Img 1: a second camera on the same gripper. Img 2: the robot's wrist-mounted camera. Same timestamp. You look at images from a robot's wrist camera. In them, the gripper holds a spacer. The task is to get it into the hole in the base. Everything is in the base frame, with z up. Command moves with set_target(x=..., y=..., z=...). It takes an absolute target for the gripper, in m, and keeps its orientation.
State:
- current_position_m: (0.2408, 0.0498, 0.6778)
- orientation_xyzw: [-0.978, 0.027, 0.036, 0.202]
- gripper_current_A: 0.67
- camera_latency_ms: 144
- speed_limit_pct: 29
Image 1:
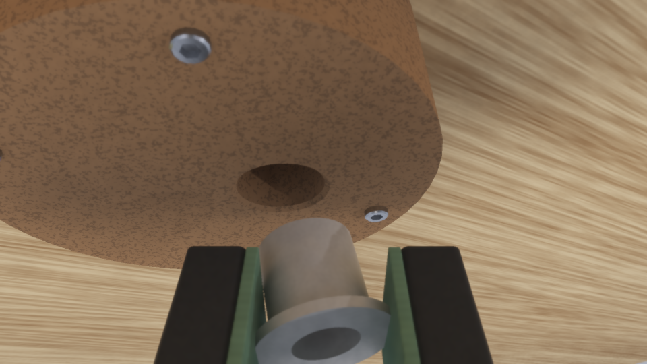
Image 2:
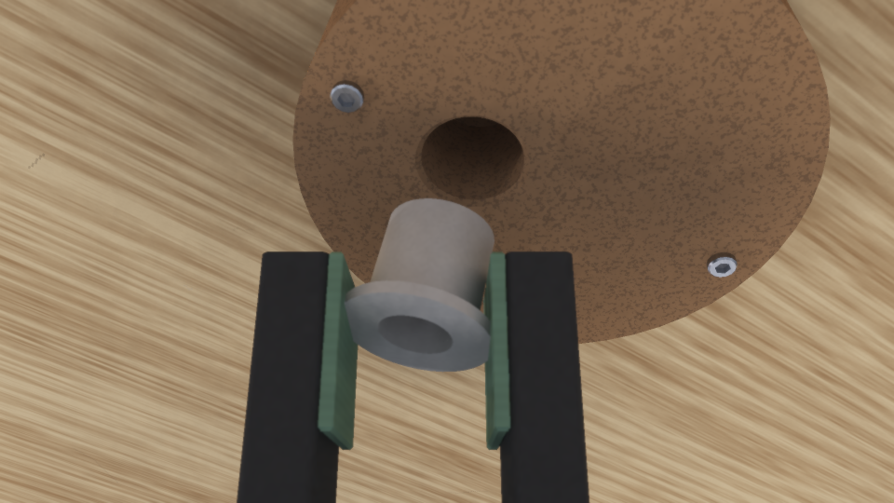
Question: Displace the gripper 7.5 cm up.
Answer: set_target(x=0.2408, y=0.0498, z=0.7528)
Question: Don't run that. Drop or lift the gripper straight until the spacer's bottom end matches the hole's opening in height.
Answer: set_target(x=0.2408, y=0.0498, z=0.6627)
